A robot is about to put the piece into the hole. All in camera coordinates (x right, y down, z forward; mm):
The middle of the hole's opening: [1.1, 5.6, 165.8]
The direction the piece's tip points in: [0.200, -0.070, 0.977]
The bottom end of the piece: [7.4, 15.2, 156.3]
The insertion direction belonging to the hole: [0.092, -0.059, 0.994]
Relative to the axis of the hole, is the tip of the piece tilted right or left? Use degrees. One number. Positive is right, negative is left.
6

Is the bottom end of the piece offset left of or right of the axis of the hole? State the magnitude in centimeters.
Right, 0.72 cm

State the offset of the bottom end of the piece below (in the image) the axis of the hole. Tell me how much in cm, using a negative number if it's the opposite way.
0.90

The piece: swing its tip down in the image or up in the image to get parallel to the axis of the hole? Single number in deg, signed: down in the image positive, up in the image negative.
1
